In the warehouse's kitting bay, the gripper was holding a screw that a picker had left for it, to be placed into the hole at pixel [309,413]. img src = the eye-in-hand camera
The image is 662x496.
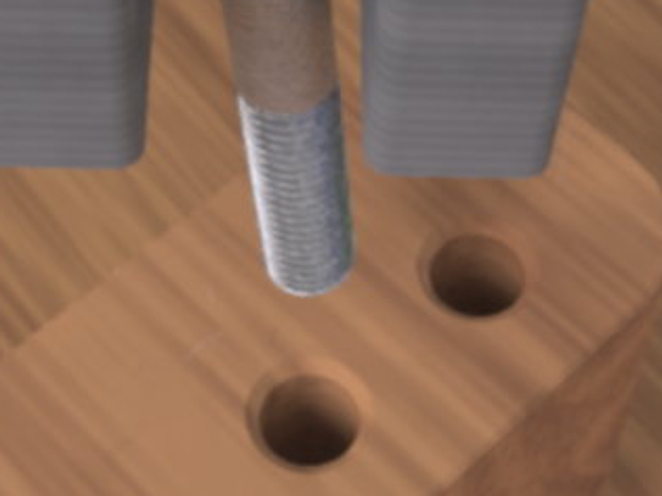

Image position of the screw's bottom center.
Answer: (309, 258)
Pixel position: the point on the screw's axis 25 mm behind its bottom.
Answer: (278, 18)
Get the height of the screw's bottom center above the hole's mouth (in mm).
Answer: 9.8 mm
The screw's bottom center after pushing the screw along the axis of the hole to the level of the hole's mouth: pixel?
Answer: (309, 333)
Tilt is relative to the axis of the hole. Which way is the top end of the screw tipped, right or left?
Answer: It's tipped left.
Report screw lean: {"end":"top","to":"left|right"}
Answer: {"end":"top","to":"left"}
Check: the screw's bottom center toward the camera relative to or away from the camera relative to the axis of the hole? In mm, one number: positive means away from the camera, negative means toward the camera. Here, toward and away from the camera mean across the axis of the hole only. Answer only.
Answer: 6.1
